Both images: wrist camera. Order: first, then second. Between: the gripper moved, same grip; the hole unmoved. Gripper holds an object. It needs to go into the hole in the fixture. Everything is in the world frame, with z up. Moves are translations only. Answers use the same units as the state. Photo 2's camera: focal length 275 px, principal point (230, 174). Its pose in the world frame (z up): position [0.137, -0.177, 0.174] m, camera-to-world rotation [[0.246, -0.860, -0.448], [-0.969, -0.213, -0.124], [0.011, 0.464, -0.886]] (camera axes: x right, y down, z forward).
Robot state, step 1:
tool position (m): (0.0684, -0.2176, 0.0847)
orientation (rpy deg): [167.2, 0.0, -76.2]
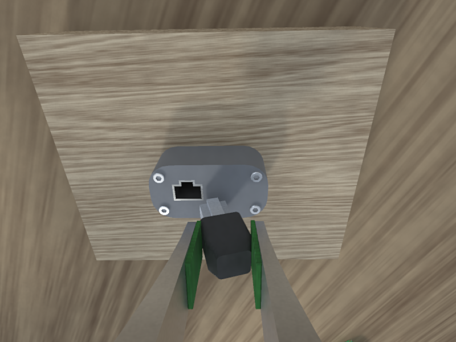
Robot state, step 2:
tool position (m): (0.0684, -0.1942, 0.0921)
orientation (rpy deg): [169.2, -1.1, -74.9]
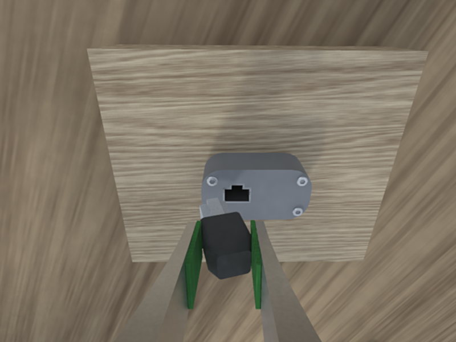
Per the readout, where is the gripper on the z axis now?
0.0921 m

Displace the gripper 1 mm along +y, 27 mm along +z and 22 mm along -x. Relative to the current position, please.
(-0.0220, 0.0010, 0.0270)
